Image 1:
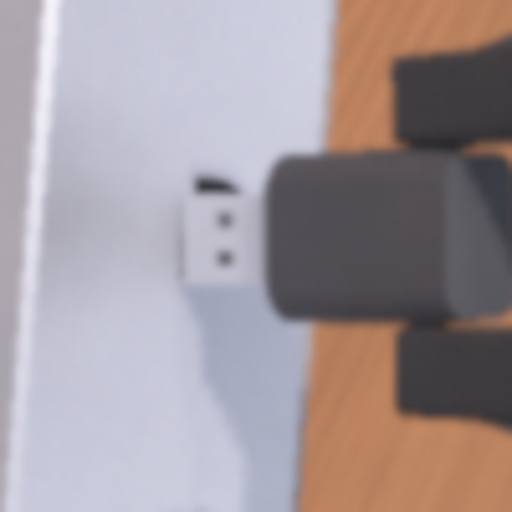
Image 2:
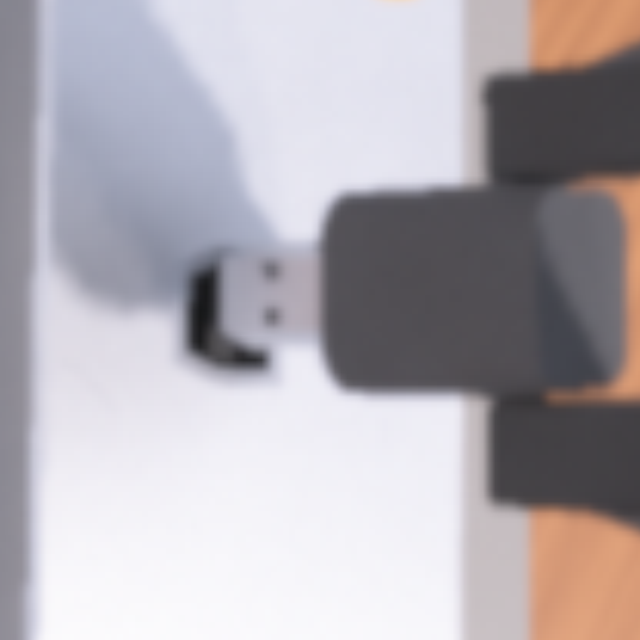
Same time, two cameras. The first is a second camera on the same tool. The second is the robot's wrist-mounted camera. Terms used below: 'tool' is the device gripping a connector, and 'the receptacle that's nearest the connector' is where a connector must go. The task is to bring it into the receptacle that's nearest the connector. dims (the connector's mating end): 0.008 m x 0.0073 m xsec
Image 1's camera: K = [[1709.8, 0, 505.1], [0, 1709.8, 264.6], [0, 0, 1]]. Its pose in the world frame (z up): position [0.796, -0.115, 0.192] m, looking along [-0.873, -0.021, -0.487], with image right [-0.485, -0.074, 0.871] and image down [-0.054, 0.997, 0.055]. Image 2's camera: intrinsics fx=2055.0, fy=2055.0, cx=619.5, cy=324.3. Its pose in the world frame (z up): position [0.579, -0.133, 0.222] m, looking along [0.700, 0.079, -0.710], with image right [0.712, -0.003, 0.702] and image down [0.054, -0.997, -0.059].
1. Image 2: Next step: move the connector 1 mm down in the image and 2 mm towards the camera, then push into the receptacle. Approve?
Not yet. Swing the connector's tail end 4.0 degrees up in the image and 7.7 degrees towards the camera, pivoting on its tip. Twist it 4.1 degrees clockwise, as seen from its tail end. Then make that move, and guide it straight in.
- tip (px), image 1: (211, 240)
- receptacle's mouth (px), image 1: (218, 222)
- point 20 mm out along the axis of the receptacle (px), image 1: (396, 232)
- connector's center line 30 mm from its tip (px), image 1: (462, 236)
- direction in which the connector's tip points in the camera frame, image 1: [-0.80, 0.00, 0.61]
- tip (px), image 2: (255, 294)
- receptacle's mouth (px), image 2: (228, 316)
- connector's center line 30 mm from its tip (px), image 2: (558, 289)
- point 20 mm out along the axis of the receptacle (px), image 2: (391, 298)
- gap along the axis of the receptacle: 1 mm
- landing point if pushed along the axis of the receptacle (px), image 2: (249, 295)
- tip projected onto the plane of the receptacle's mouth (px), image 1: (204, 239)
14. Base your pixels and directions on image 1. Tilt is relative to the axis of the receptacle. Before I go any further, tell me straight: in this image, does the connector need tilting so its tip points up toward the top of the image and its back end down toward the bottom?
Yes
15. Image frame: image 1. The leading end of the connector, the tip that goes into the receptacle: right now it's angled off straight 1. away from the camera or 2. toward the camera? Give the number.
1
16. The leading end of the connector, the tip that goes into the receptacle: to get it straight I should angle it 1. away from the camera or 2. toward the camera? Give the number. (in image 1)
2
